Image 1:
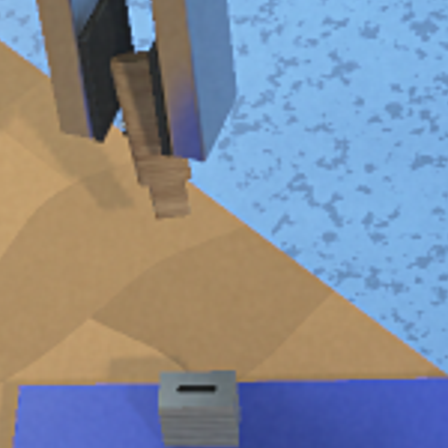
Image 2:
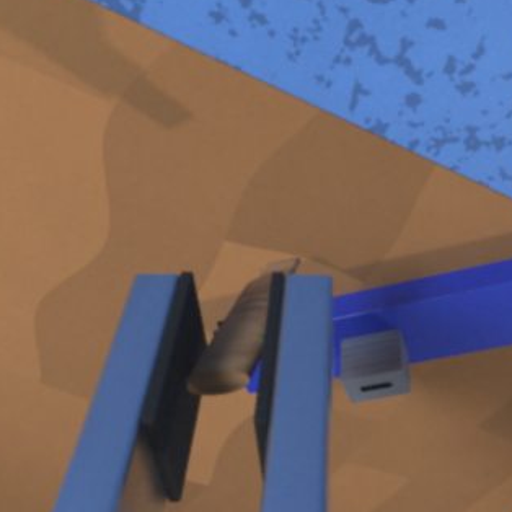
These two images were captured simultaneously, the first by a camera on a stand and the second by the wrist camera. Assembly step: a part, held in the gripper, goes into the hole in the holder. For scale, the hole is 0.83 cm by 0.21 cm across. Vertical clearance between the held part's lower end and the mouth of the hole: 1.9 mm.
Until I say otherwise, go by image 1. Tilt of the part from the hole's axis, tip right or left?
right

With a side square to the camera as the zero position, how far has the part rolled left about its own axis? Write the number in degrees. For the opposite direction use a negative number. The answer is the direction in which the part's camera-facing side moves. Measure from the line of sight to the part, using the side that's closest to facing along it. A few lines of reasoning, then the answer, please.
Across its tip, its midline runs from [156, 217] to [191, 212]
Square to the camera, that would run from [156, 219] to [191, 211]
So it's rolled about 9° left
=> 9

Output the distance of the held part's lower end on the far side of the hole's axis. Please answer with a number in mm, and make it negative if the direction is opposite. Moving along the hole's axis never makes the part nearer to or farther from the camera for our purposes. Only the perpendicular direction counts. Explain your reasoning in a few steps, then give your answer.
Image 1: tip at [173, 215], hole at [196, 388]
Image 2: tip at [283, 263], hole at [376, 387]
Let g be the gap along the axis, d the offset away from image 1's camera, and s the offset to the right in image 1
s ≈ 0.5 mm
In image 1 it looks 37.7 mm out along the axis: 0.63 g + 0.77 d = 37.7
In image 2 it looks -25.3 mm out along the axis: 0.79 g - 0.57 d - 0.24 s = -25.3
Solving: g = 2.2 mm, d = 47.2 mm
=> 47.2

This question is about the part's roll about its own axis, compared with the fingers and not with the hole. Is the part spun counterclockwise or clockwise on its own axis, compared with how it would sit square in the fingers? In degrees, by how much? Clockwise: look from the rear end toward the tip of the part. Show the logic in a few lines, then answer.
Across its tip, its midline runs from [156, 217] to [191, 212]
Square in the fingers, that would run from [157, 214] to [190, 216]
So it's rolled about 19° counterclockwise
=> 19 deg counterclockwise

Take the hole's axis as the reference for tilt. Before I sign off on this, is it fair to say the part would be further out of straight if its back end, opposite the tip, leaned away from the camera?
Yes

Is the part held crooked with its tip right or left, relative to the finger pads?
right
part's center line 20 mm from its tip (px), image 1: [155, 135]
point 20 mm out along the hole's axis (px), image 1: [187, 326]
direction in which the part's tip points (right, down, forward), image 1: [0.13, 0.78, 0.61]
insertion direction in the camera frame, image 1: [0.01, 0.60, 0.80]
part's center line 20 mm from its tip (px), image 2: [253, 316]
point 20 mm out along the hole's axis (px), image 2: [378, 458]
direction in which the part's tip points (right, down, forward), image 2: [0.21, -0.48, 0.85]
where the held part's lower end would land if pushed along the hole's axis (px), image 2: [284, 257]
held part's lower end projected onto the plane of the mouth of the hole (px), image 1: [174, 221]

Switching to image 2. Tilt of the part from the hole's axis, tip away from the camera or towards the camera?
away

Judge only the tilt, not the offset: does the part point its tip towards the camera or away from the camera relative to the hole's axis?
away
